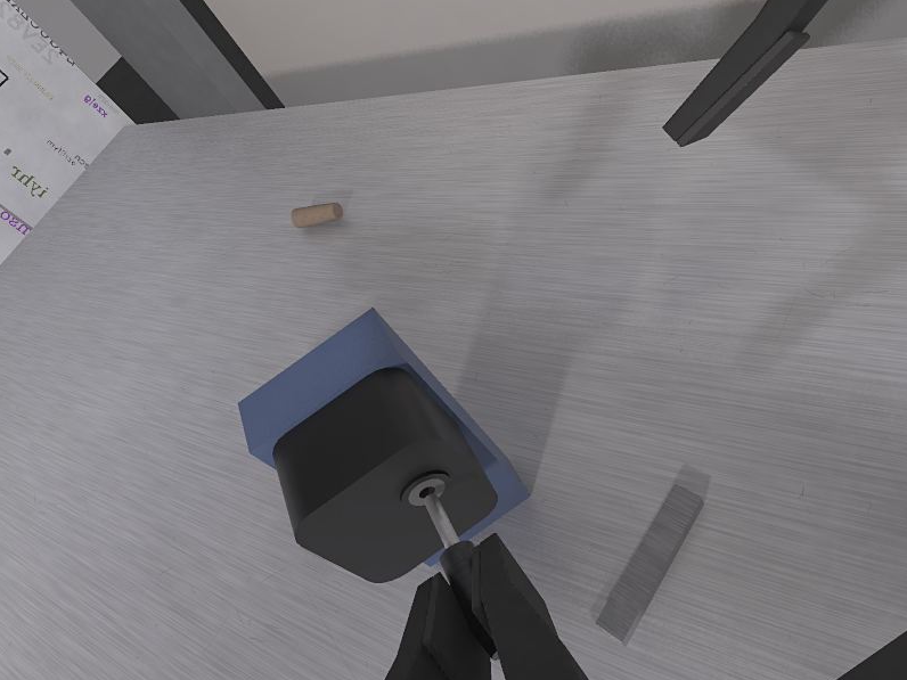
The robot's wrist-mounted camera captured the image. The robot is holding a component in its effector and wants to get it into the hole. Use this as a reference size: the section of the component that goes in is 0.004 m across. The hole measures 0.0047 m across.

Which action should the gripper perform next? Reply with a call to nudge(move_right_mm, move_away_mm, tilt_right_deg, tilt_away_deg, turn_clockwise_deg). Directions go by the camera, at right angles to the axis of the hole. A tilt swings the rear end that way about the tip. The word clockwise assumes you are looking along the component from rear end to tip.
nudge(-0.1, -0.1, 0, 0, 0)
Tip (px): (429, 497)
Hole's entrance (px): (426, 492)
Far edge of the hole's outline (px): (429, 496)
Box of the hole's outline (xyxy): [418, 486, 434, 498]
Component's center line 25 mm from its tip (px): (468, 577)
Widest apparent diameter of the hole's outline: 17 px
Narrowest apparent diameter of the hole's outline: 9 px
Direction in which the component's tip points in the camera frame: [-0.42, -0.59, 0.69]
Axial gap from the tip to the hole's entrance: 1.7 mm
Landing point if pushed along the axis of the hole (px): (427, 492)
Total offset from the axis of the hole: 0.1 mm
